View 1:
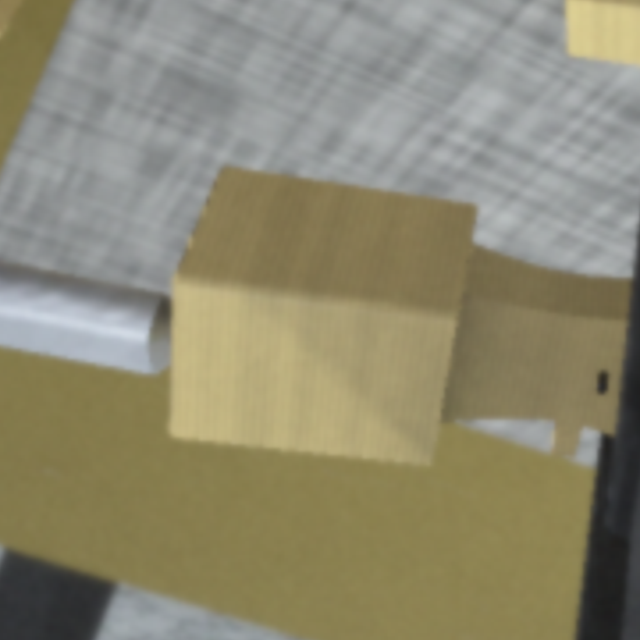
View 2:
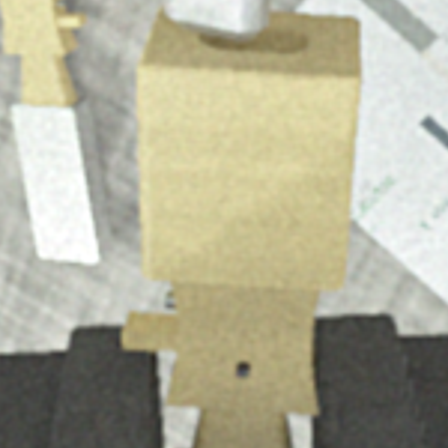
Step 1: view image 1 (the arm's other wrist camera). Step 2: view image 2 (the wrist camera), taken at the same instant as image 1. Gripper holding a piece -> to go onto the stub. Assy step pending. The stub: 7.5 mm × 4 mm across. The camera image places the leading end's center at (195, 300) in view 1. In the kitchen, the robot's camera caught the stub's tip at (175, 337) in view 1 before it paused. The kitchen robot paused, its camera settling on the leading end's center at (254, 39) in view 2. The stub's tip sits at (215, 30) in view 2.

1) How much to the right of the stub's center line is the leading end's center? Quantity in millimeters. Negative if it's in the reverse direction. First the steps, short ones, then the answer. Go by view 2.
Leading end at (254, 39), stub at (215, 30)
Gap along the axis ≈ 0.8 mm
Pushed straight on, it lands at (255, 28)
Its miss has a component of 39.5 px right
Scale that way ≈ 14.18 px/mm
Offset = 39.5 / 14.18 = 2.8 mm
Answer: 2.8
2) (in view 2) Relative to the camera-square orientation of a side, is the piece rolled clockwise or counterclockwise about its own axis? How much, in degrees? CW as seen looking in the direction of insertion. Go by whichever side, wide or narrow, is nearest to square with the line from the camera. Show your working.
Across its leading end, its midline runs from (147, 32) to (362, 45)
Square to the camera, that would run from (146, 34) to (362, 43)
So it's rolled about 3° counterclockwise
Answer: Counterclockwise, 3 degrees
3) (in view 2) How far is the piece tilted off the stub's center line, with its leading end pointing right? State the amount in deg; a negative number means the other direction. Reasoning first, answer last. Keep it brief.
Leading end at (254, 39)
30 mm back along its center line: (244, 367)
If it were straight, that would be at (231, 381)
The difference has a component of 13.3 px right
At about 11.84 px/mm, that's 13.3 / 11.84 = 1.1 mm
Its back end leans asin(1.1 / 30) = 2° that way, so its leading end points left
Answer: -2
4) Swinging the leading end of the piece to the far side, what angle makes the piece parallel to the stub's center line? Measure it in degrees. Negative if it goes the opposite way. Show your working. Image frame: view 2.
Leading end at (254, 39)
30 mm back along its center line: (244, 367)
If it were straight, that would be at (231, 381)
The difference has a component of 13.4 px to the far side
At about 6.93 px/mm, that's 13.4 / 6.93 = 1.9 mm
Its back end leans asin(1.9 / 30) = 4° that way, so its leading end points to the near side
Answer: 4
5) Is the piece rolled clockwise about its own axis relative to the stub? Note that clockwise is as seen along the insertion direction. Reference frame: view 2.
Yes
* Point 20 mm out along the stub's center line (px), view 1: (469, 394)
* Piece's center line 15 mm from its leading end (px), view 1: (421, 329)
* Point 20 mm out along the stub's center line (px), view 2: (203, 274)
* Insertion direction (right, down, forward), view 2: [0.08, -0.87, -0.48]
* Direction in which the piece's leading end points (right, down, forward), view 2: [0.05, -0.84, -0.54]
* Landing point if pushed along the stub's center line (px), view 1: (183, 297)
